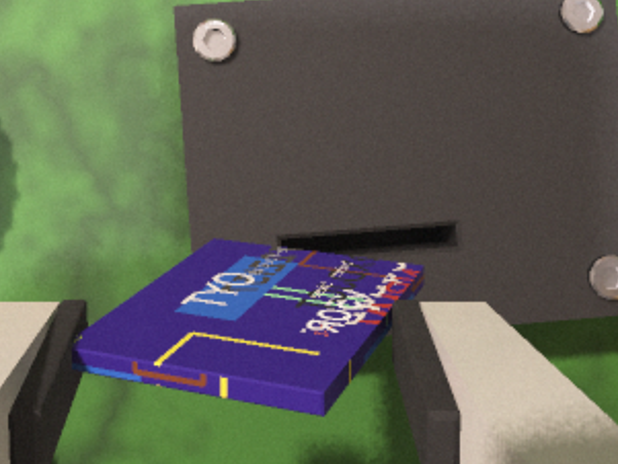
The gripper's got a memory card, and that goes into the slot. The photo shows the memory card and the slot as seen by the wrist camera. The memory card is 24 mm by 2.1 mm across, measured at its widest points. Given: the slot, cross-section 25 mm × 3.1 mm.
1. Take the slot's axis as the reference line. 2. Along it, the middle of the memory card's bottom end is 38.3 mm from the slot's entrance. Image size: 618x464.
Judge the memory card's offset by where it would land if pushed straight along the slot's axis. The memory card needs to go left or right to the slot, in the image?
Right
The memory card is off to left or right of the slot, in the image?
Left
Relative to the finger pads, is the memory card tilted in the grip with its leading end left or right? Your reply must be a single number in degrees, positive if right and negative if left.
22
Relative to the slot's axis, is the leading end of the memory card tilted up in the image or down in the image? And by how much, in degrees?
Up, 14 deg
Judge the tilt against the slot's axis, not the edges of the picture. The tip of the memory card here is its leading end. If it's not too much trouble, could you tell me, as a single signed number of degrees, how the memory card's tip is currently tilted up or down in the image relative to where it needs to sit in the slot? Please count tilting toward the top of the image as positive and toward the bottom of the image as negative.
+14°
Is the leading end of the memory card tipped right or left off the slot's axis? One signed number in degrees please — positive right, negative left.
24
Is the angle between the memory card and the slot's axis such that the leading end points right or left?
Right
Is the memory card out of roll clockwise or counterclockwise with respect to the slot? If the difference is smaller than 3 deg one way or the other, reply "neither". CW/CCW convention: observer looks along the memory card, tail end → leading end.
Clockwise
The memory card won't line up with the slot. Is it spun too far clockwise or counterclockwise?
It's spun 7° too far clockwise.
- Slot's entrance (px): (369, 243)
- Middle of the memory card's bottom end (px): (315, 260)
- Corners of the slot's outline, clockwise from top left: (280, 239), (456, 224), (458, 246), (282, 261)
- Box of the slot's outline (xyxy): [280, 224, 458, 261]
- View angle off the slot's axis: 8 deg
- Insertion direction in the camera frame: [-0.03, 0.10, 0.99]
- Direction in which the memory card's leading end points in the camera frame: [0.38, -0.15, 0.91]
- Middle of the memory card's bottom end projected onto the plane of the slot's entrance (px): (295, 240)
